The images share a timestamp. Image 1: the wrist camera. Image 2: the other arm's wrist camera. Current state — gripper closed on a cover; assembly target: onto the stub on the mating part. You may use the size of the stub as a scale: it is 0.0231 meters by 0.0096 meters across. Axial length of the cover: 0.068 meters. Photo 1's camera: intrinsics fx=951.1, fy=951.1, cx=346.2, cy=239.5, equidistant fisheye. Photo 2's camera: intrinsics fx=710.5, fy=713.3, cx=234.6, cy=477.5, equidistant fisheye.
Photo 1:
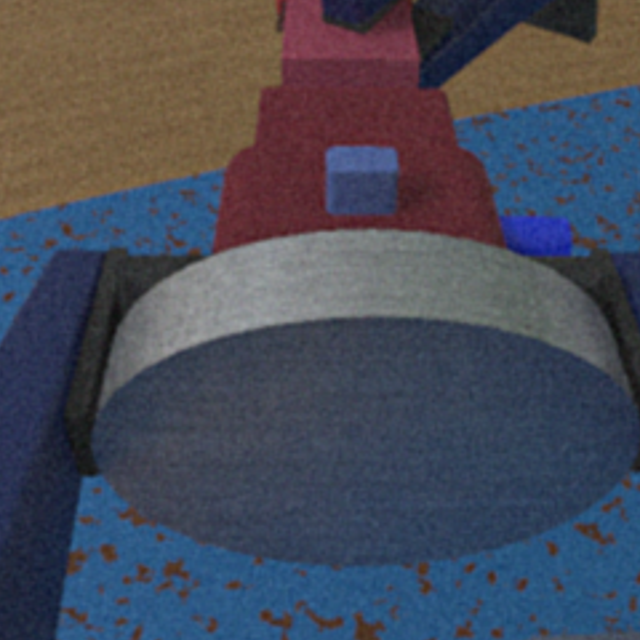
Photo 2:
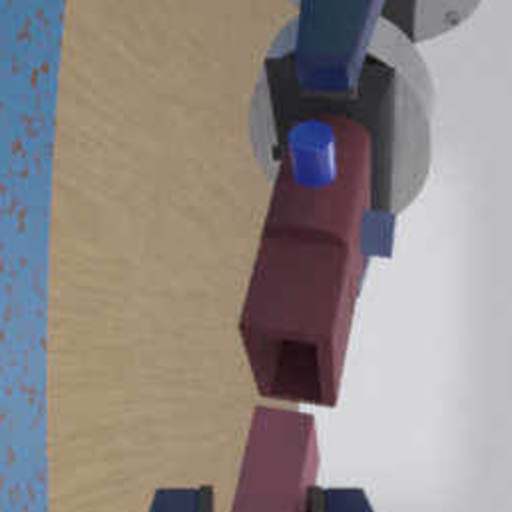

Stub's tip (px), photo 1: [349, 84]
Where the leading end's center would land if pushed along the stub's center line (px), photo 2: [278, 432]
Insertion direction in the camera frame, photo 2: [-0.22, 0.94, -0.26]
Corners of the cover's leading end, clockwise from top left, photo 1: [260, 86], [447, 88], [440, 172], [262, 171]
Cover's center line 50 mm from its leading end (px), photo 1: [363, 343]
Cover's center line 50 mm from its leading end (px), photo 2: [336, 163]
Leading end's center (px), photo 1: [352, 130]
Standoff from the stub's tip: 12.0 mm
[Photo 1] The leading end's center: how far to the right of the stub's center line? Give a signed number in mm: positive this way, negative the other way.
0.0
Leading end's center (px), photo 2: [291, 370]
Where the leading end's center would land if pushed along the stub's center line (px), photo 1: [350, 95]
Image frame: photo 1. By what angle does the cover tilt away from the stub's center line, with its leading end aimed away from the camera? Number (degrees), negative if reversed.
0
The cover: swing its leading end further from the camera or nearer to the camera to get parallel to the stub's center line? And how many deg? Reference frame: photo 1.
0 deg
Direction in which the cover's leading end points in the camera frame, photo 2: [-0.22, 0.94, -0.26]
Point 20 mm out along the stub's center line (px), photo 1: [353, 144]
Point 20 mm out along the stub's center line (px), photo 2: [311, 333]
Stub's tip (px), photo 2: [290, 435]
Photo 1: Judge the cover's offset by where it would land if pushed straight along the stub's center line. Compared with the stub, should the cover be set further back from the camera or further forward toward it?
Further forward
